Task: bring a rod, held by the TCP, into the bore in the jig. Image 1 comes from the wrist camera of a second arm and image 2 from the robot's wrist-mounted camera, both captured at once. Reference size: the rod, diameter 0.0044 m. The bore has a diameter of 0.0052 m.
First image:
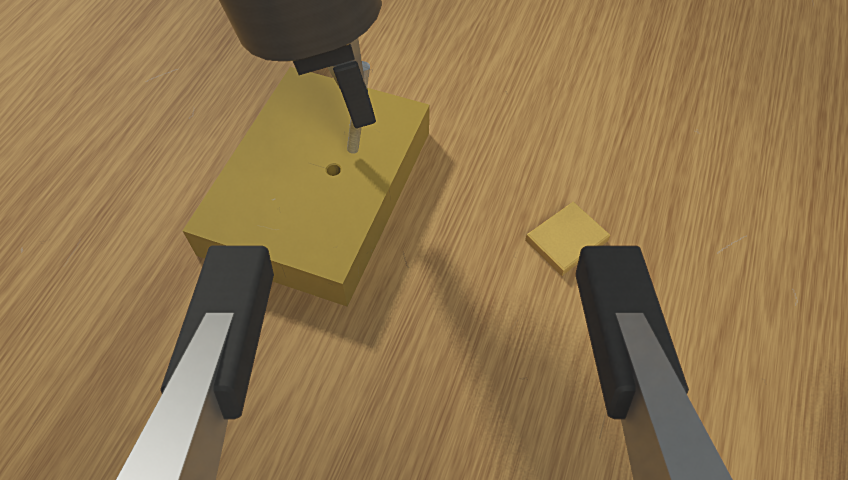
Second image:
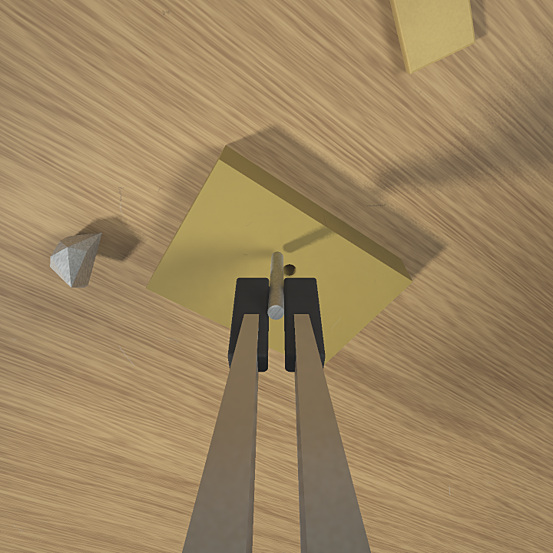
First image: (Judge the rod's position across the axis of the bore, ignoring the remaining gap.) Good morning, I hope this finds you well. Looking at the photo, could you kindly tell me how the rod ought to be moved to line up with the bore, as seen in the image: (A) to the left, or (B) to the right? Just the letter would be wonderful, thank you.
A
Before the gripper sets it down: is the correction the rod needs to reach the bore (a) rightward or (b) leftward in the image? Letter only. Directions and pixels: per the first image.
b
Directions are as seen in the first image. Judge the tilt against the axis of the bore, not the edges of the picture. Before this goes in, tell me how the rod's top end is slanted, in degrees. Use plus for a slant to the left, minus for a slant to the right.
-10°
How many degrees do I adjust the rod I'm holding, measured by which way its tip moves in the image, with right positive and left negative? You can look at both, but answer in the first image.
10°
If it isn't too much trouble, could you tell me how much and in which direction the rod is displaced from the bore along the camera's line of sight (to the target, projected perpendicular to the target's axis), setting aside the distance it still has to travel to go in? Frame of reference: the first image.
5.1 mm away from the camera
